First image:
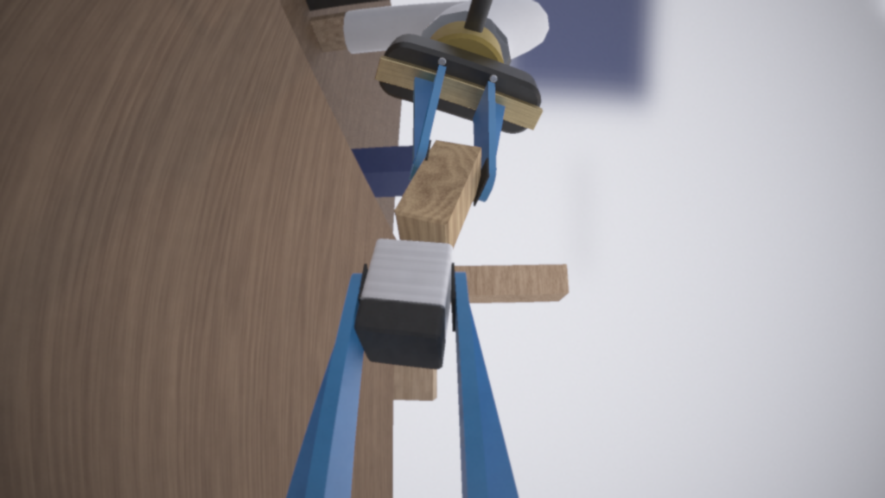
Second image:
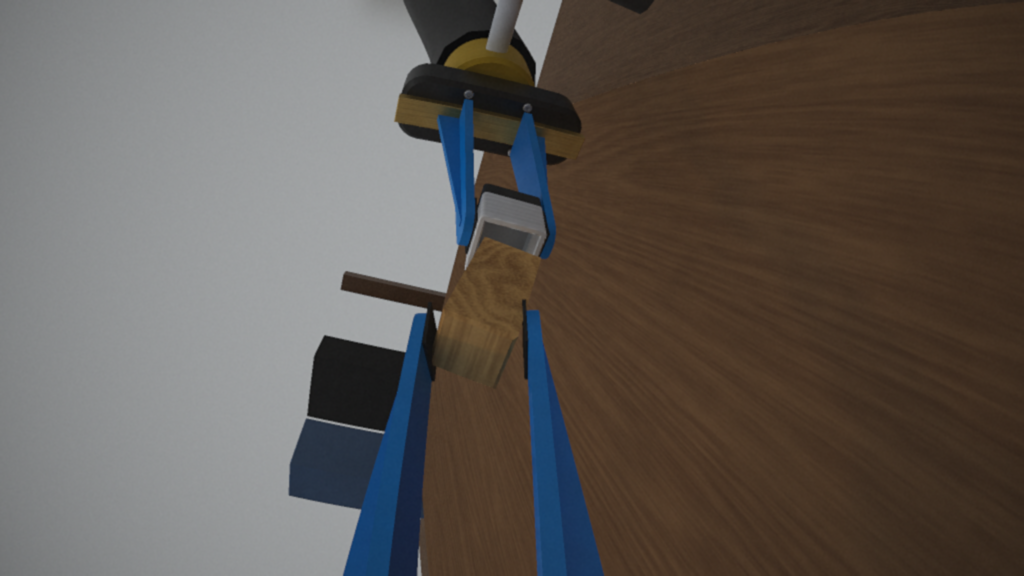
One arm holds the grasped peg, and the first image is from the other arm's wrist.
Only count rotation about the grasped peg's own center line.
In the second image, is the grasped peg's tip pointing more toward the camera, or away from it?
away
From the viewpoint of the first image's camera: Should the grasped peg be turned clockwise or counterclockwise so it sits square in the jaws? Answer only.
clockwise
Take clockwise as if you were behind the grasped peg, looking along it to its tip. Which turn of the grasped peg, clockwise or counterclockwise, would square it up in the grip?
counterclockwise
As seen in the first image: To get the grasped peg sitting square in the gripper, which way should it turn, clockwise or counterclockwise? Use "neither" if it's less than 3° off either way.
clockwise
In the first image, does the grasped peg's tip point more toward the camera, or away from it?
toward
